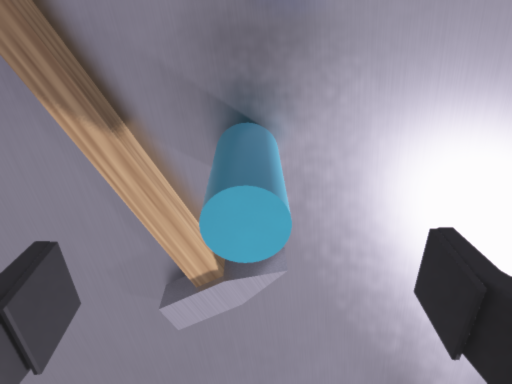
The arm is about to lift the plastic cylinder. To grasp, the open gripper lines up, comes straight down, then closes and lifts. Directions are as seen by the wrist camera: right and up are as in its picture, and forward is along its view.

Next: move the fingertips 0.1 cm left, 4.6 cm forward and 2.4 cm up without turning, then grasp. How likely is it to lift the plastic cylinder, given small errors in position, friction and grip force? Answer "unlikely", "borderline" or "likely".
borderline
